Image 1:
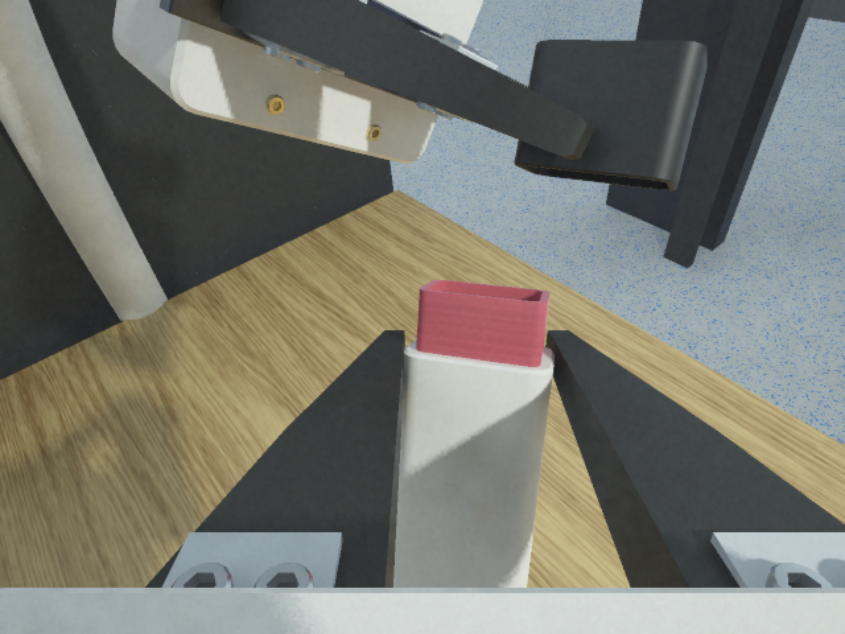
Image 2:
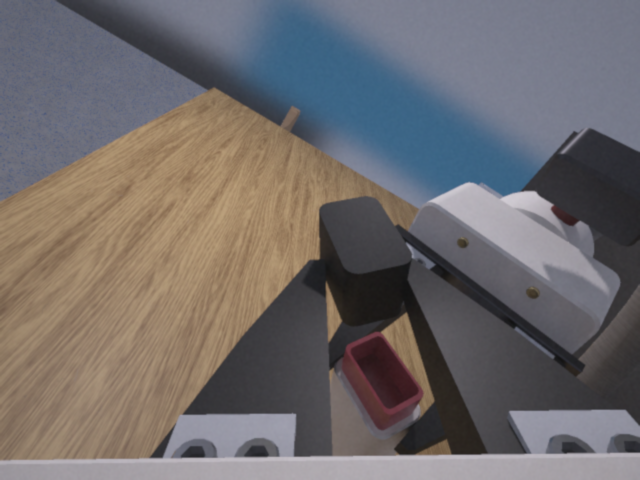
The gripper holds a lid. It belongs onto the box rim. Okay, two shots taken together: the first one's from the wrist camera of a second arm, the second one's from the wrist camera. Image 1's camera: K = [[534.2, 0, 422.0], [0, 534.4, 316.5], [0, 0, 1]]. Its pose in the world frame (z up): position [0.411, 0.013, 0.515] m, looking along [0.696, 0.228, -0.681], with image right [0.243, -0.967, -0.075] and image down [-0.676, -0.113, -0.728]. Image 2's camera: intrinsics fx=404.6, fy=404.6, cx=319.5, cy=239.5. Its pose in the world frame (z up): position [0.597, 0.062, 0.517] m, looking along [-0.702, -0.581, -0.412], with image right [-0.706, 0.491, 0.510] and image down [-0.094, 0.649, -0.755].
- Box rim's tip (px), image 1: (486, 290)
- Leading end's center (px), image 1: (594, 177)
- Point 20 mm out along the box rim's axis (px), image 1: (495, 187)
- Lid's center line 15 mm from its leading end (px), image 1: (612, 92)
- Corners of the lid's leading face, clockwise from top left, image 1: (508, 163), (672, 181), (677, 192), (535, 175)
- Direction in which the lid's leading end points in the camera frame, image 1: [-0.16, 0.97, 0.20]
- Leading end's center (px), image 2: (358, 284)
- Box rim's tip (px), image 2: (383, 370)
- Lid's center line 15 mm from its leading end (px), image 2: (361, 247)
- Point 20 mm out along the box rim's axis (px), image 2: (397, 335)
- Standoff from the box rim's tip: 2.27 cm
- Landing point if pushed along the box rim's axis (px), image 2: (347, 327)
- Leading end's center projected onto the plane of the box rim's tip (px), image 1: (578, 298)

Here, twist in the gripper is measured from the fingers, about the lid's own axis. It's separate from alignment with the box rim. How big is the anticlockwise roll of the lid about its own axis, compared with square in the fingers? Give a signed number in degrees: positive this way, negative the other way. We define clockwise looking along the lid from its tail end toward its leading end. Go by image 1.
15

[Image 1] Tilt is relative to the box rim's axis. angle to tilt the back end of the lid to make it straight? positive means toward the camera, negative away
+3°

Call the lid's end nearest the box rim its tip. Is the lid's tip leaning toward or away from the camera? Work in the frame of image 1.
It's leaning toward the camera.

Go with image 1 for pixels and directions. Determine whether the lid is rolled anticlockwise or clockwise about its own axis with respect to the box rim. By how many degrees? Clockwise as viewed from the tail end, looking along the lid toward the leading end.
13° clockwise

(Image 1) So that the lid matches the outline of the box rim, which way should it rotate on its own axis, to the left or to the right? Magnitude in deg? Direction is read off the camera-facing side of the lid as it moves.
13° right

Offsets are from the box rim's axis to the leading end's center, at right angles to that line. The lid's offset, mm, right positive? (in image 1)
18.0 mm

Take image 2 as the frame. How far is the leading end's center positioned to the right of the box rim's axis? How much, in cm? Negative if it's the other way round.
-1.47
